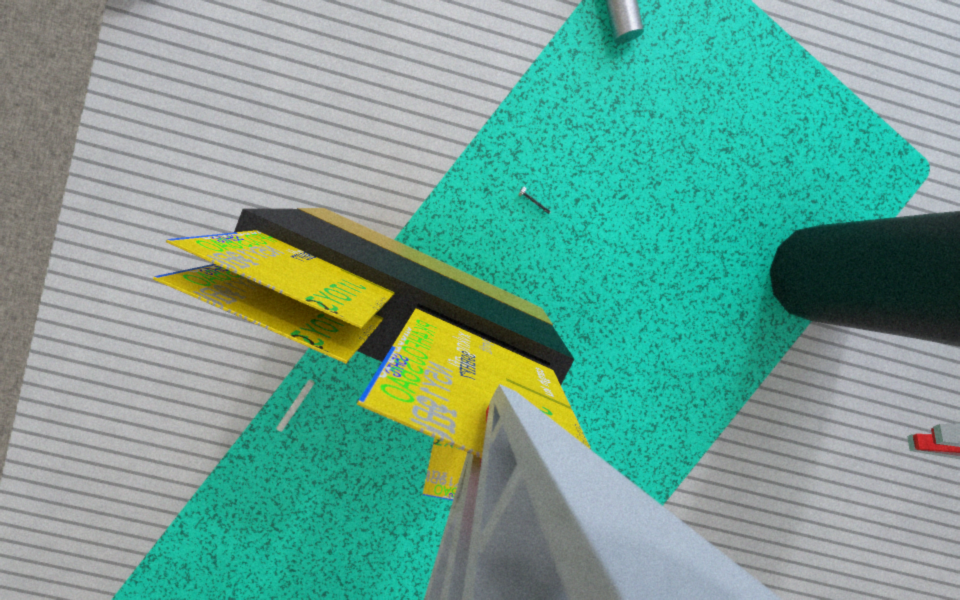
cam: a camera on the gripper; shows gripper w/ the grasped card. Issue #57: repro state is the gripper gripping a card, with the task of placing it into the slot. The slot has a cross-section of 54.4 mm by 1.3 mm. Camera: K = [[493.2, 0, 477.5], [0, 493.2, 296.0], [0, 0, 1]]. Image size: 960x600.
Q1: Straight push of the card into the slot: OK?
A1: Yes. It's lined up and straight, so guide it straight in.
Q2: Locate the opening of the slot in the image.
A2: (484, 334)
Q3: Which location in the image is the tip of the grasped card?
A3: (484, 340)
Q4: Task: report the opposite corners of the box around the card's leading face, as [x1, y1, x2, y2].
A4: [418, 309, 549, 370]
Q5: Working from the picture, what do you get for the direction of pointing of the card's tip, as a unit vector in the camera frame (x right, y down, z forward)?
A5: [0.00, -0.17, 0.99]
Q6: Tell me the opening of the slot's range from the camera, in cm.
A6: 18.4 cm
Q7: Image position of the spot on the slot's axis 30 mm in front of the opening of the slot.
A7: (486, 359)
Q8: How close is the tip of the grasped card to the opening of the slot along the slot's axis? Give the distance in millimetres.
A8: Unclear from nearly end-on: about 4 to 23 mm. A side view would help.
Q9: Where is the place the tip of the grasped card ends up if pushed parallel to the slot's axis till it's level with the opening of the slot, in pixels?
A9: (484, 335)
